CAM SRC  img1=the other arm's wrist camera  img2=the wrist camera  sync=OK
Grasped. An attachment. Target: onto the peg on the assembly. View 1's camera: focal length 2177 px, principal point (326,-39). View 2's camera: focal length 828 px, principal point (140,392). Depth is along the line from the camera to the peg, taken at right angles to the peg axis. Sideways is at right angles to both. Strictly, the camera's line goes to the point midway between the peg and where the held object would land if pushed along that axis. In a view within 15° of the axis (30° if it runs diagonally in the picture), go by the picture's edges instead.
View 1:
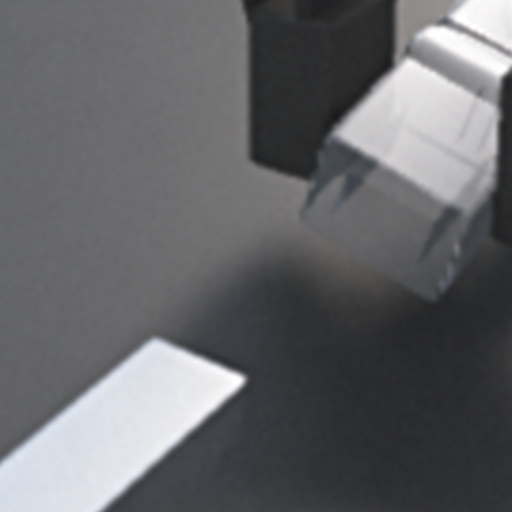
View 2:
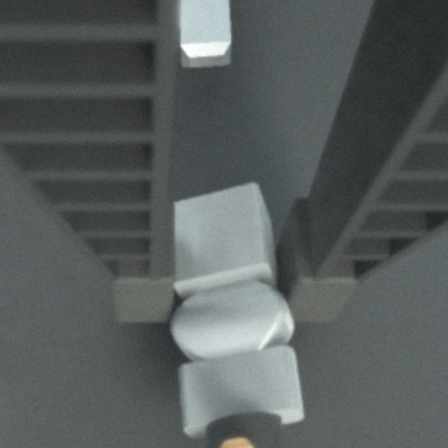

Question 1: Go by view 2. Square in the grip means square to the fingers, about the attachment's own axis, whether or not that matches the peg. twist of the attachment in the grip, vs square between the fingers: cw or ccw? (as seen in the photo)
ccw
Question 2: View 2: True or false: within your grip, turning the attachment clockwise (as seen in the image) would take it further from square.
False
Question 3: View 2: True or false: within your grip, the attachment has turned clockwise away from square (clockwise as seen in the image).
False
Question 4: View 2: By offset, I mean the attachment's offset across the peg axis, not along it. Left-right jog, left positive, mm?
1 mm
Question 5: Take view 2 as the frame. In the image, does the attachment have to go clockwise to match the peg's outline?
Yes.
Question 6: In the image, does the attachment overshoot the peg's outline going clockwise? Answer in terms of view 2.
No.
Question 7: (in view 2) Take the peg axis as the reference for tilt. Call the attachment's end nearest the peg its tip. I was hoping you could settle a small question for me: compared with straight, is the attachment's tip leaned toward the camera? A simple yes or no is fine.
No
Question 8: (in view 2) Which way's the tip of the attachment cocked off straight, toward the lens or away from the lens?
Away
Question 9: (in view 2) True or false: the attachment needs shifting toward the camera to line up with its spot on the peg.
True
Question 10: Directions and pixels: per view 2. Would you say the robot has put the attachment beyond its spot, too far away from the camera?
Yes
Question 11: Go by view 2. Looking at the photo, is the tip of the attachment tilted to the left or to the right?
To the left.
